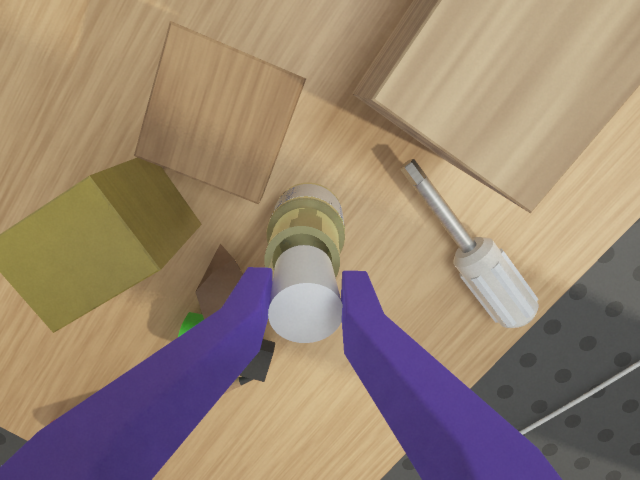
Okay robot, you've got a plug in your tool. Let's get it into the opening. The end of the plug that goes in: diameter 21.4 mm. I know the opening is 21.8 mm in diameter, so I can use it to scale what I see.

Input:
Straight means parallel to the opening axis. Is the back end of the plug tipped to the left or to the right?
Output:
right
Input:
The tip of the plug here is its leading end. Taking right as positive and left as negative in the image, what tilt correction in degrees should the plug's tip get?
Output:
6°
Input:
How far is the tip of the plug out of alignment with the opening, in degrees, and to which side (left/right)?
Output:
6 degrees, left
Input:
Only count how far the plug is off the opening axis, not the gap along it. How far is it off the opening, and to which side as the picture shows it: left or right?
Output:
0.9 mm to the right
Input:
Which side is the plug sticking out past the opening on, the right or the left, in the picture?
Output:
right
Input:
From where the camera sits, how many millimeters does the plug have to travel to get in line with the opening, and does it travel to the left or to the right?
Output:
0.9 mm, to the left
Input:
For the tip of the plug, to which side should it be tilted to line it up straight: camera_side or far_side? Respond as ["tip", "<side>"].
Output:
["tip", "far_side"]
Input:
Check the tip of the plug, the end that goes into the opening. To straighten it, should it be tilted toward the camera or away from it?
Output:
Away from it
